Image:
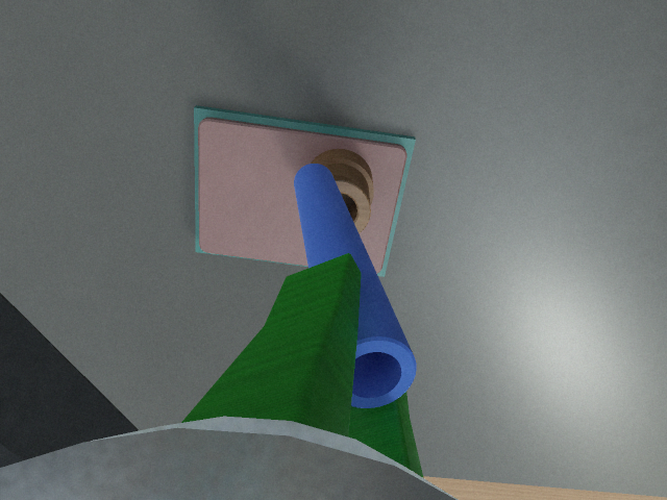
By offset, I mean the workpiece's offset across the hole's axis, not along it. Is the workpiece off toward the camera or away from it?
toward
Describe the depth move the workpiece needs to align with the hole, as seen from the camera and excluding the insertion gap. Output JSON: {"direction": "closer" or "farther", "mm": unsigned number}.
{"direction": "farther", "mm": 11.4}
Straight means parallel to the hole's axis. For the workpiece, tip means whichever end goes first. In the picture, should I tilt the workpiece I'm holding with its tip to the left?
No
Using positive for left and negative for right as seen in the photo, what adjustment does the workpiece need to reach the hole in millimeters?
-10.0 mm
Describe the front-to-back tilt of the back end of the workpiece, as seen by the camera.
Leaning toward the camera
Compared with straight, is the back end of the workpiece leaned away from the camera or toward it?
Toward the camera
